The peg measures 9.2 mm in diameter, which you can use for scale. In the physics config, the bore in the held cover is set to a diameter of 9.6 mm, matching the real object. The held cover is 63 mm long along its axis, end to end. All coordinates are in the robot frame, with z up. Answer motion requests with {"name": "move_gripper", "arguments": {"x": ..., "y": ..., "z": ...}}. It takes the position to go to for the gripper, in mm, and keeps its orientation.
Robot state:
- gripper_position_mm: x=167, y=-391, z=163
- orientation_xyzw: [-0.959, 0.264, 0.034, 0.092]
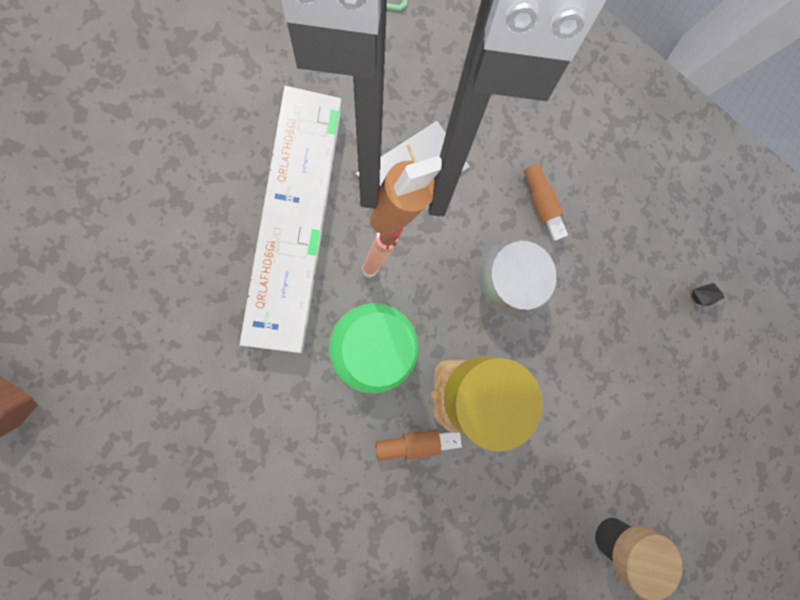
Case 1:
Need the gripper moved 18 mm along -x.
{"name": "move_gripper", "arguments": {"x": 149, "y": -391, "z": 163}}
